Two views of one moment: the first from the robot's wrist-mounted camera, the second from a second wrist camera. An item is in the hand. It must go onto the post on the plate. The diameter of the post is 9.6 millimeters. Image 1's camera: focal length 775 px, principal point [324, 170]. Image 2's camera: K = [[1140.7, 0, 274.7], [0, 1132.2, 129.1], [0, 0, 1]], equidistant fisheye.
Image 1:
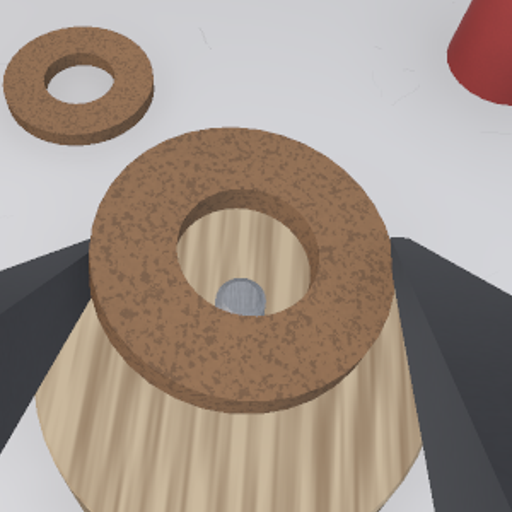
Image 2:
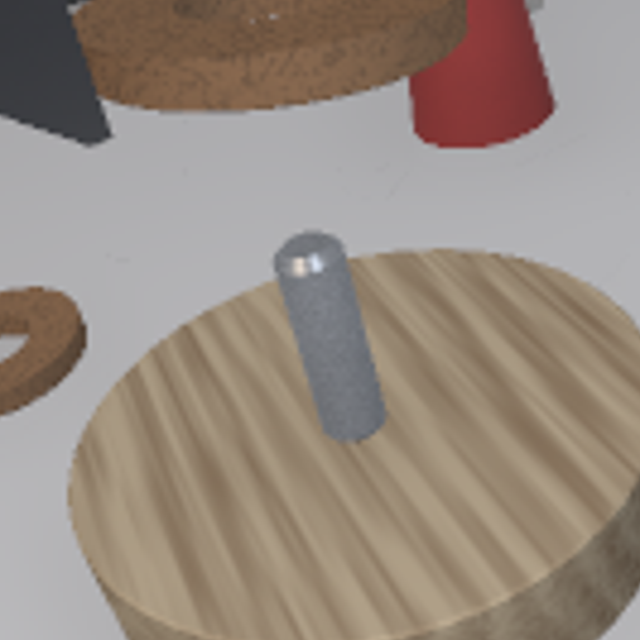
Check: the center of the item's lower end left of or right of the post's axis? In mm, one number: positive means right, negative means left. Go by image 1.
0.0

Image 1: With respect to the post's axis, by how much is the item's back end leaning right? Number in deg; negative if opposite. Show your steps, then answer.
Lower end at [242, 267]
10 mm back along its center line: [255, 233]
If it were straight, that would be at [245, 232]
The difference has a component of 10.0 px right
At about 7.36 px/mm, that's 10.0 / 7.36 = 1.4 mm
Its back end leans asin(1.4 / 10) = 8° that way, so its lower end points left
Answer: 8

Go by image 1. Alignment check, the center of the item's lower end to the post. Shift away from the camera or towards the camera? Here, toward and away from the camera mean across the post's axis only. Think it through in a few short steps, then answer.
Image 1: lower end at [242, 267], post at [240, 296]
Image 2: lower end at [271, 42], post at [305, 244]
Let g be the gap along the axis, d the offset away from image 1's camera, and s the offset to the right in image 1
s ≈ 0.0 mm
In image 1 it looks 4.2 mm out along the axis: 0.44 g + 0.9 d = 4.2
In image 2 it looks 22.6 mm out along the axis: 0.87 g + 0.48 d + 0.11 s = 22.6
Solving: g = 32.0 mm, d = -11.0 mm
Answer: Away

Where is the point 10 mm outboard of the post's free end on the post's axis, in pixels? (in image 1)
[242, 271]

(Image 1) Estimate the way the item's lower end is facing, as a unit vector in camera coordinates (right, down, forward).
[-0.25, 0.56, 0.79]

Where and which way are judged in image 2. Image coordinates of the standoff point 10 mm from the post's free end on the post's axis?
[286, 178]

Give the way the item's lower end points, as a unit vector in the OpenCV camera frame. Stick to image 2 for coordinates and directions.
[0.12, 0.92, 0.36]

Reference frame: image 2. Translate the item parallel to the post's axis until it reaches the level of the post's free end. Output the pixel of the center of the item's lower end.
[335, 280]

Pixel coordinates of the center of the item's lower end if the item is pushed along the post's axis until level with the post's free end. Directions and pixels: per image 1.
[236, 352]
